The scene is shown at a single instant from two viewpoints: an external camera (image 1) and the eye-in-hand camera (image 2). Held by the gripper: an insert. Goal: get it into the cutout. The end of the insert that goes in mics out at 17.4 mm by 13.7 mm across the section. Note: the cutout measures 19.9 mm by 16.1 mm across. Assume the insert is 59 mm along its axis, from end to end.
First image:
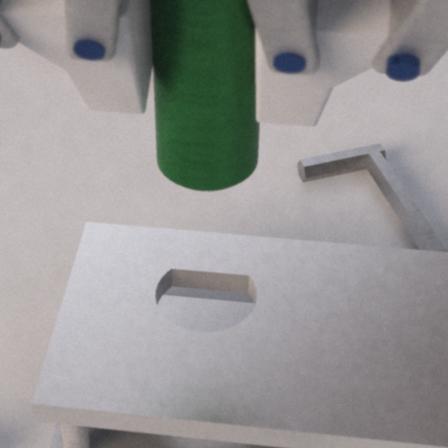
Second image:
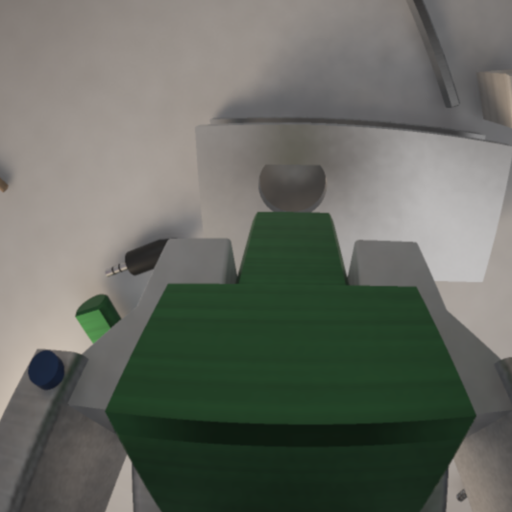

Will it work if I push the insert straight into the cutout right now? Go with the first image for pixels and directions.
Yes. It's lined up and straight, so slide it straight in.
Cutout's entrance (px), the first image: (206, 294)
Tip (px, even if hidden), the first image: (207, 163)
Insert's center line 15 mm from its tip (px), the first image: (207, 90)
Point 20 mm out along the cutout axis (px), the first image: (206, 217)
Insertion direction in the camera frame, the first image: [0.02, 0.69, 0.72]
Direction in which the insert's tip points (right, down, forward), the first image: [0.02, 0.69, 0.72]
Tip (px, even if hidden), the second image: (292, 232)
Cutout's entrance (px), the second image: (292, 185)
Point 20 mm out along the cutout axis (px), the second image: (292, 208)
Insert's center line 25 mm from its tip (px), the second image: (292, 298)
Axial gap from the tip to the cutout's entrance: 33 mm
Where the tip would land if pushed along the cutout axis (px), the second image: (293, 187)
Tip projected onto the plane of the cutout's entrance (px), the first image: (207, 297)
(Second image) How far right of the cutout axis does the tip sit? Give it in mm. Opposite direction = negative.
0
